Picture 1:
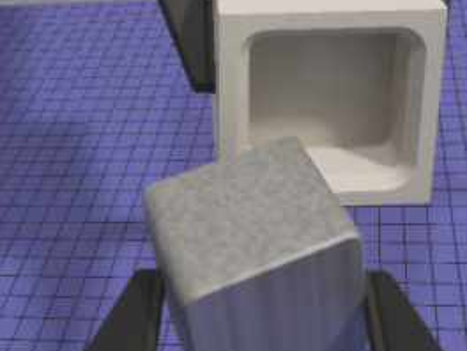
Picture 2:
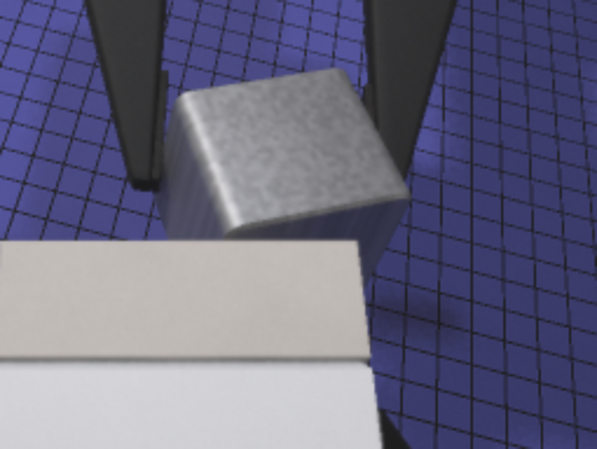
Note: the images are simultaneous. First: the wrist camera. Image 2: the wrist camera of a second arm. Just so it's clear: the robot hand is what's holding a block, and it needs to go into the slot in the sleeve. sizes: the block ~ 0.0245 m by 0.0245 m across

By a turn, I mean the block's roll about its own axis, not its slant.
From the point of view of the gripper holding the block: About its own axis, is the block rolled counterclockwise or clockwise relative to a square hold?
counterclockwise

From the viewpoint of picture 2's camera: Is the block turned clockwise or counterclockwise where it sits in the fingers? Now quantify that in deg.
clockwise, 7°
